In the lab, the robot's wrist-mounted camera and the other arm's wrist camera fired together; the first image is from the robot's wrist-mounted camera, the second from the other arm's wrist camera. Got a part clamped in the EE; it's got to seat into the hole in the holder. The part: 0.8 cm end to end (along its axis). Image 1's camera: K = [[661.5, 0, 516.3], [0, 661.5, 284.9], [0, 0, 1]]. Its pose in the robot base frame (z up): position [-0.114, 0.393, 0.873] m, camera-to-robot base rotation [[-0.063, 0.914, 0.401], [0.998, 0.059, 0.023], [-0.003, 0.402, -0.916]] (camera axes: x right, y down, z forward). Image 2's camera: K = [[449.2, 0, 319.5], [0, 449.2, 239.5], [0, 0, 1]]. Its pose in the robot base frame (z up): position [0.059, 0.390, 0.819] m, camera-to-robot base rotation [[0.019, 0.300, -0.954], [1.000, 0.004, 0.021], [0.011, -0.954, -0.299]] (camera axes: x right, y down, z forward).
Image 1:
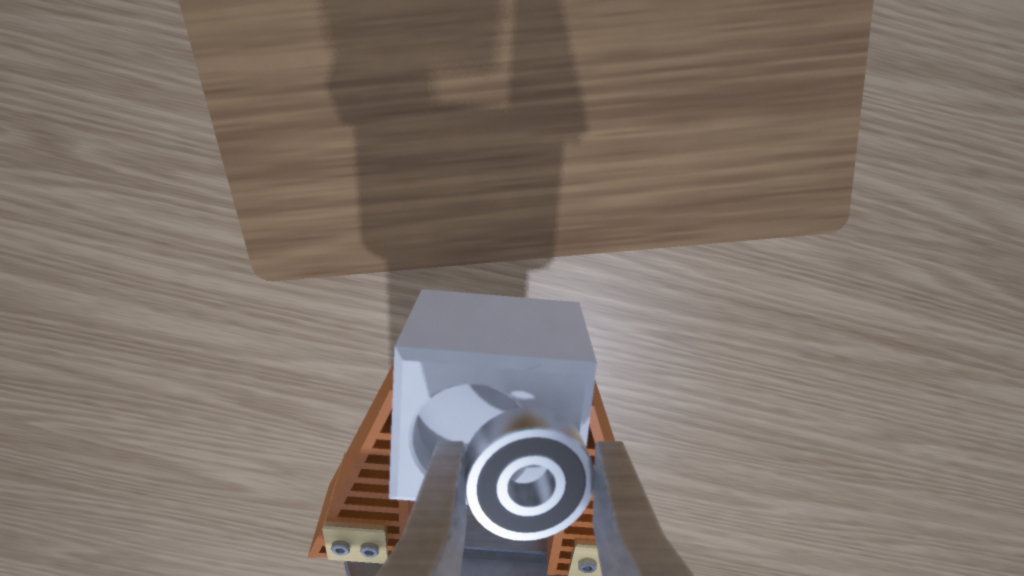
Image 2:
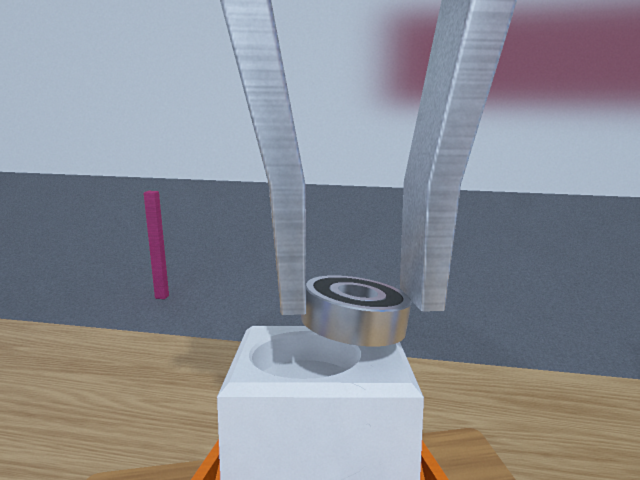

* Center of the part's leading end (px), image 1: (525, 462)
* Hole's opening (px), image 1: (471, 440)
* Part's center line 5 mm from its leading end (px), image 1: (529, 477)
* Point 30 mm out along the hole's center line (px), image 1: (459, 537)
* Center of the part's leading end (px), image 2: (352, 323)
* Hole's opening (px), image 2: (305, 352)
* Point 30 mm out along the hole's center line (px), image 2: (304, 221)
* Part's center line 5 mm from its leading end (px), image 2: (356, 302)
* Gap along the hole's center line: 6.9 mm
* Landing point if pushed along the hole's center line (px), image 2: (352, 351)
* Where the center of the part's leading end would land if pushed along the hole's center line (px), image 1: (524, 444)
